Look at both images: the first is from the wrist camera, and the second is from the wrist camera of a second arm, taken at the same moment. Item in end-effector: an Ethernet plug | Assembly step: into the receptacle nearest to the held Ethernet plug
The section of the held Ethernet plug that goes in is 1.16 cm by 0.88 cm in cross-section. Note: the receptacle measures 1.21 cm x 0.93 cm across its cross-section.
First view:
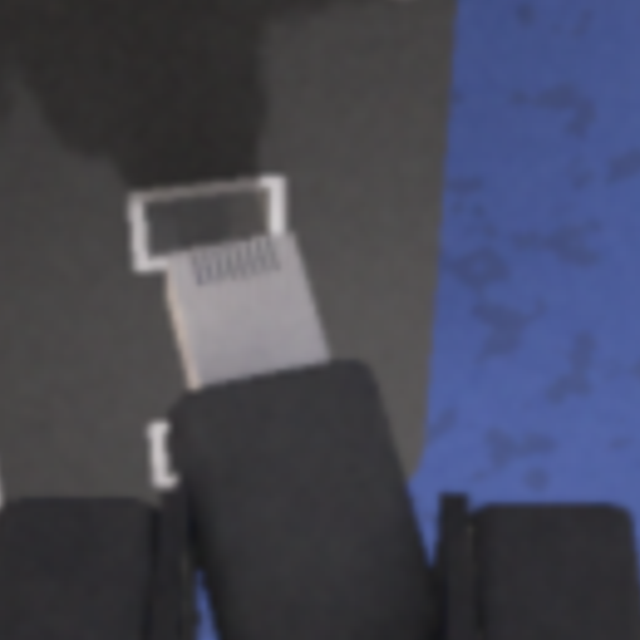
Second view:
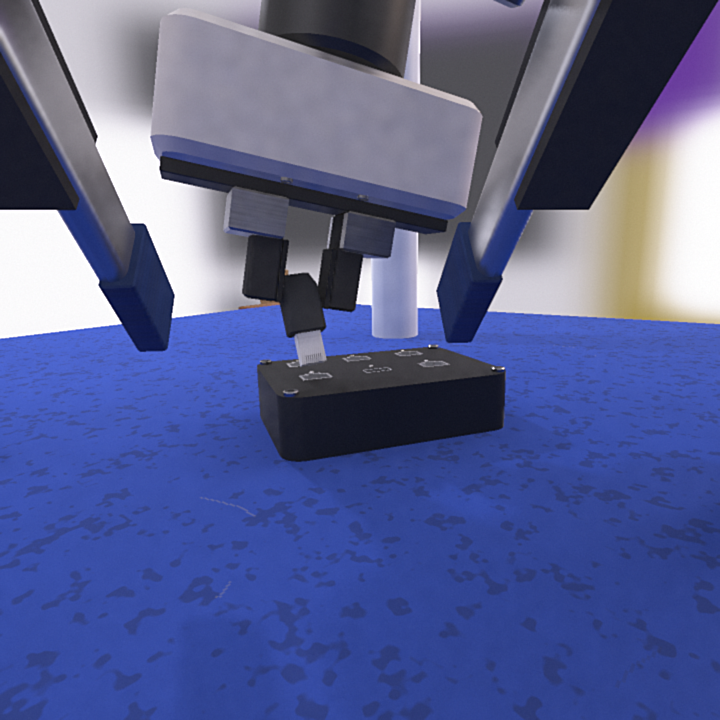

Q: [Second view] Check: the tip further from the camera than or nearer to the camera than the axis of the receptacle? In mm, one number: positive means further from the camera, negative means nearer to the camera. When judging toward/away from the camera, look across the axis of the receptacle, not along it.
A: -1

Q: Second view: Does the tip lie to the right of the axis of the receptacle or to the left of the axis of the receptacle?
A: Left

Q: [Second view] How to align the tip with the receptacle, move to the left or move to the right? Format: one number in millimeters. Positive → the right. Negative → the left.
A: 1

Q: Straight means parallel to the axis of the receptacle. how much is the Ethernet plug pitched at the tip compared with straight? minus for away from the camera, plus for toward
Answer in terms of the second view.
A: +19°

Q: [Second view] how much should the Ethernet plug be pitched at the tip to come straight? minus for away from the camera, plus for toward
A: -19°
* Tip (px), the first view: [227, 260]
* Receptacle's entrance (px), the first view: [207, 223]
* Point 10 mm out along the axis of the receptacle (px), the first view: [222, 289]
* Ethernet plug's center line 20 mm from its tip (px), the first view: [280, 453]
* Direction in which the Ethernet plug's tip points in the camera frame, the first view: [-0.26, -0.92, 0.30]
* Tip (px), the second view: [313, 363]
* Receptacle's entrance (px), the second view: [315, 376]
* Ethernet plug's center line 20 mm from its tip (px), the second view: [304, 322]
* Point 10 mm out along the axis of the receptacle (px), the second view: [314, 355]
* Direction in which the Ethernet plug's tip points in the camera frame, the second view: [0.22, 0.97, -0.10]
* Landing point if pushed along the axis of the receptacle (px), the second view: [314, 376]
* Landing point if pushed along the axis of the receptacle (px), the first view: [217, 218]
